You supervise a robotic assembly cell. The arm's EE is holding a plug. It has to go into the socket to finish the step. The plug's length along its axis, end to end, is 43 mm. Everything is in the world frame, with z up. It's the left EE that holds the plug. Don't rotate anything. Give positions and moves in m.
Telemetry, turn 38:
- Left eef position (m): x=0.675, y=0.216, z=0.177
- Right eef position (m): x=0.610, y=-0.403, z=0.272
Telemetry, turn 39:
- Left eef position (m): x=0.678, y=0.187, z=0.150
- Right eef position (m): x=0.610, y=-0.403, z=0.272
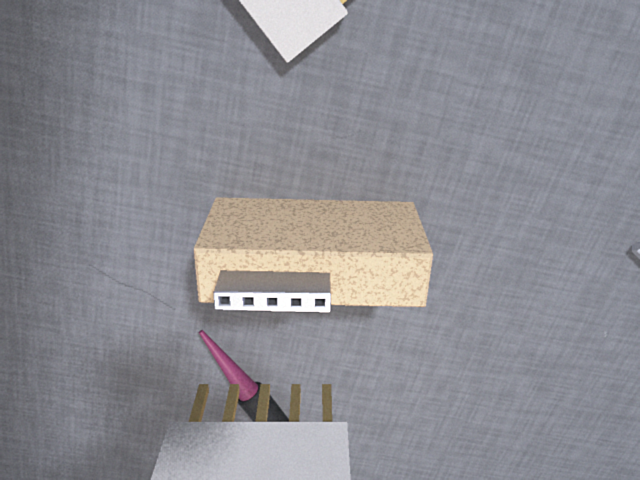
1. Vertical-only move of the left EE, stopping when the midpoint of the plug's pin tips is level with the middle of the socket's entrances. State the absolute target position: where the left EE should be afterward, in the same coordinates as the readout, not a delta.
x=0.678, y=0.187, z=0.106
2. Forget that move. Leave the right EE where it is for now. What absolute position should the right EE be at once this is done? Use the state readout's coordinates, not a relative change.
x=0.610, y=-0.403, z=0.272
